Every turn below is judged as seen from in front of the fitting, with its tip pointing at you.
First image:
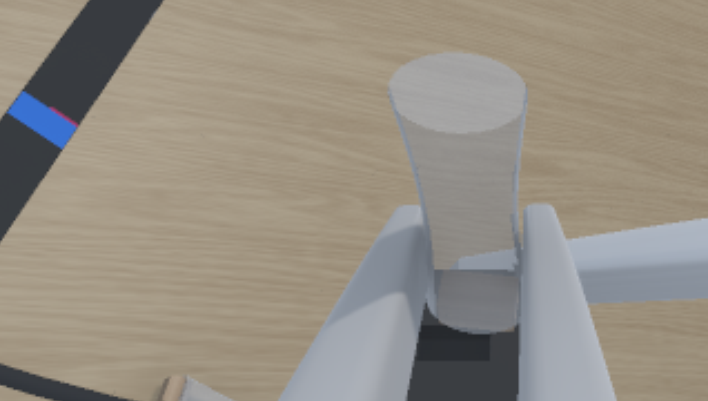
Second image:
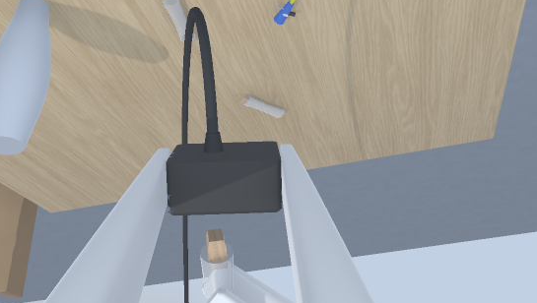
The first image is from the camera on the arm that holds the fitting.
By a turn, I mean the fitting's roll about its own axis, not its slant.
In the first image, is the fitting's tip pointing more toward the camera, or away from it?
away

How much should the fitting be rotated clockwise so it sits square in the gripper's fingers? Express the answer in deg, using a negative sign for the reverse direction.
7

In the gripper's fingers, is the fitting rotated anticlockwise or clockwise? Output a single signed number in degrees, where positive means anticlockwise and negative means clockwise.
7
